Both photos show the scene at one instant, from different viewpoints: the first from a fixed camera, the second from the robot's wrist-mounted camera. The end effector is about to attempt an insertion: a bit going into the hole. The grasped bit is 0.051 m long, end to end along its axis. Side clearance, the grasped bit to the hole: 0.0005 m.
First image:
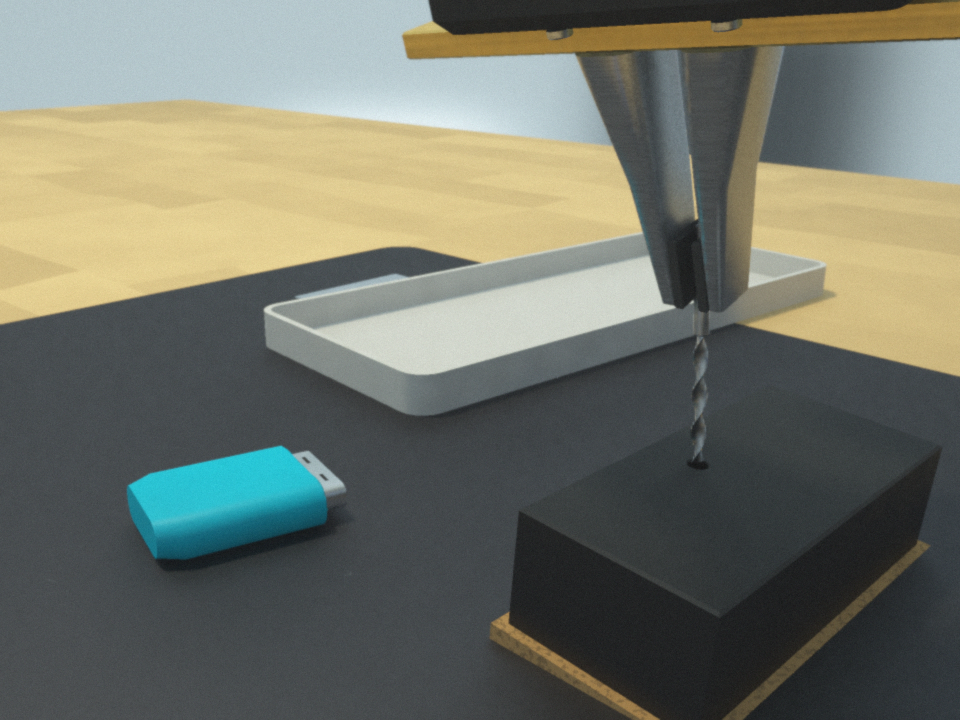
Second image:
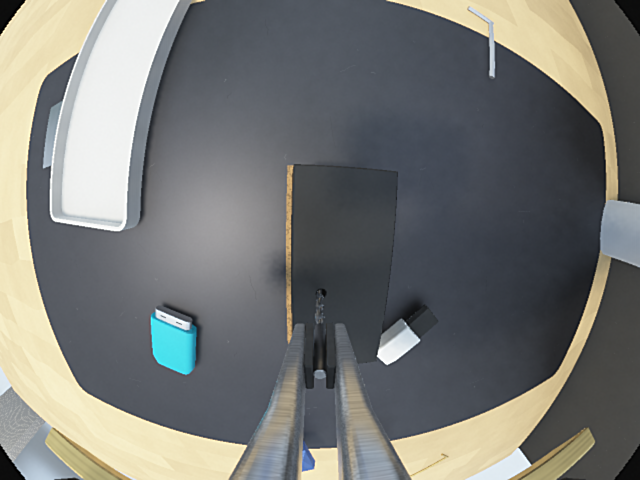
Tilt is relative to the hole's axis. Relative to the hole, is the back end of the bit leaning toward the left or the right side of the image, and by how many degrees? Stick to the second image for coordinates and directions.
Toward the left side, 8 degrees
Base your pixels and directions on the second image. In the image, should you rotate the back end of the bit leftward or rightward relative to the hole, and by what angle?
Rightward, 8°
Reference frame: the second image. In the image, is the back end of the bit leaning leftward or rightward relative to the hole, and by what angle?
Leftward, 8°
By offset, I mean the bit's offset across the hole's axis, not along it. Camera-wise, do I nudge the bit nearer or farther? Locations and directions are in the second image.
farther
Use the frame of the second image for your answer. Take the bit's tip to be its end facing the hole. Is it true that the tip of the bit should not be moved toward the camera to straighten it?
No
